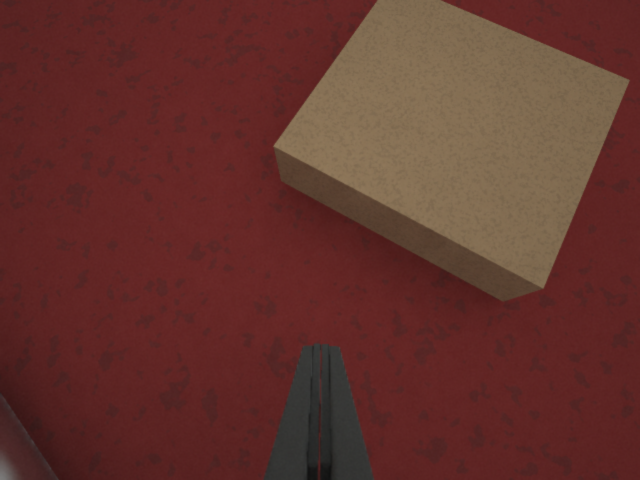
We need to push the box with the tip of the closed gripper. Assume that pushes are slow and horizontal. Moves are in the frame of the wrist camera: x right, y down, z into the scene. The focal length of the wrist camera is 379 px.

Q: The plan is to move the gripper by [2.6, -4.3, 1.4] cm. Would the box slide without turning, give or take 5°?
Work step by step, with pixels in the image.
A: The push goes from [321, 356] to [417, 185].
In the image, it goes mostly up.
The center of mass is at [445, 133]. Projected to the push's height, it's at [449, 126].
The push's line passes through the center of mass.
Pushing up, through the center of mass, slides it with almost no turn.
Answer: Yes.

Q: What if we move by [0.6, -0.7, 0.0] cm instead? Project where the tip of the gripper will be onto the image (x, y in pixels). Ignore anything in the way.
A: [347, 326]

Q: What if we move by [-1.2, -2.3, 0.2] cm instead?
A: [270, 260]
